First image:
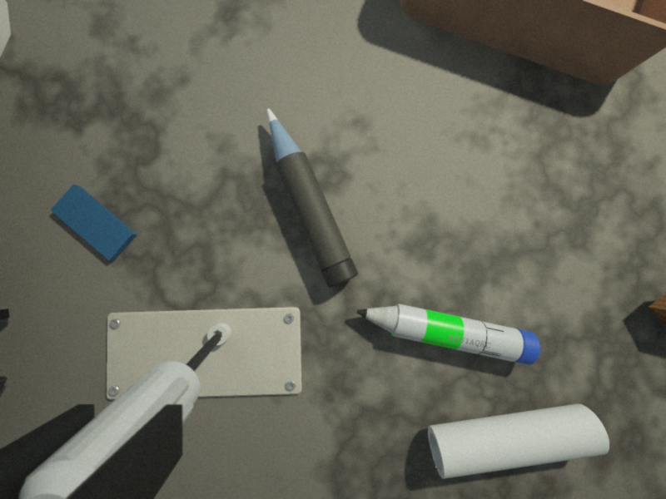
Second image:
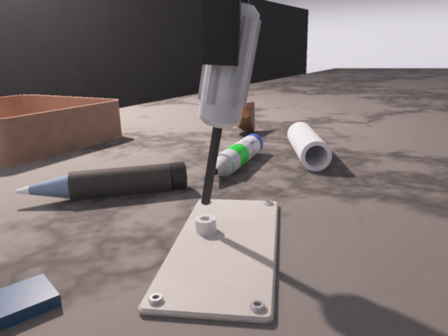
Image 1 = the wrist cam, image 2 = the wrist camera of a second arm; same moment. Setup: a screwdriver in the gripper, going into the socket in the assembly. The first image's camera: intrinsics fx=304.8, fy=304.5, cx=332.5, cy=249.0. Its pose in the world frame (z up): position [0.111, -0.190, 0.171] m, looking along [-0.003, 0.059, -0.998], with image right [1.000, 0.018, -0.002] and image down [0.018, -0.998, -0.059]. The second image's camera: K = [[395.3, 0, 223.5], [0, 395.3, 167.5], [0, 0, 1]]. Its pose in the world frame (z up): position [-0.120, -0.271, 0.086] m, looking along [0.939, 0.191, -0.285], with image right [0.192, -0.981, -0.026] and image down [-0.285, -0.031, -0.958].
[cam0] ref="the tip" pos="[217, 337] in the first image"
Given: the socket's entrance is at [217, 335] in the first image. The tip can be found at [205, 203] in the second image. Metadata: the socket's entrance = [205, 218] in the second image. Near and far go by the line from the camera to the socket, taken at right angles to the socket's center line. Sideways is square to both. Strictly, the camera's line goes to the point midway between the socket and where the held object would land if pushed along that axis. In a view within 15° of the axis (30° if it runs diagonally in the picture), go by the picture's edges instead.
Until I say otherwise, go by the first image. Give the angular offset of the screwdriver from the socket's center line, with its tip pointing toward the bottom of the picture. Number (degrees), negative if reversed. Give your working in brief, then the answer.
Tip at [217, 337]
50 mm back along its center line: [161, 399]
If it were straight, that would be at [160, 371]
The difference has a component of 24.5 px toward the bottom of the picture
At about 2.97 px/mm, that's 24.5 / 2.97 = 8.2 mm
Its tail end leans asin(8.2 / 50) = 9° that way, so its tip points toward the top of the picture
Answer: -9
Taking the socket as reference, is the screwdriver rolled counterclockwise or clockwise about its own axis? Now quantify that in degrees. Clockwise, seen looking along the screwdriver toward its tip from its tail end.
Can't tell exactly from this view: probably between 20 degrees clockwise and 8 degrees counterclockwise. I'd look again from closer, or from another side.
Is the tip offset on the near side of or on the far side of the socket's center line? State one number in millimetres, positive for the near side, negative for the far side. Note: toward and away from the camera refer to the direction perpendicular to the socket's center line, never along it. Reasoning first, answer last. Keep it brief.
The first image: tip at [217, 337], socket at [217, 335]
The second image: tip at [205, 203], socket at [205, 218]
Let g be the gap along the axis, d the offset away from the first image's camera, and s the offset downward in the first image
s ≈ 1.0 mm
In the first image it looks 0.4 mm out along the axis: 0.4 g + 0.92 d - 0.01 s = 0.4
In the second image it looks 7.1 mm out along the axis: 0.92 g - 0.39 d + 0.12 s = 7.1
Solving: g = 6.6 mm, d = -2.4 mm
Answer: 2.4
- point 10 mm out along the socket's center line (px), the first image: [209, 339]
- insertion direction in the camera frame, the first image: [0.00, 0.06, 1.00]
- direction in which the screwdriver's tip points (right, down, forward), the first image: [0.00, -0.13, 0.99]
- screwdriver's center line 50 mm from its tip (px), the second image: [221, 101]
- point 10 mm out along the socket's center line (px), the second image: [204, 199]
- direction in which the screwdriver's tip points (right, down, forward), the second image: [-0.16, 0.94, 0.31]
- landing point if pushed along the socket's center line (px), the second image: [205, 216]
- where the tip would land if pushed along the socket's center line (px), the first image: [222, 334]
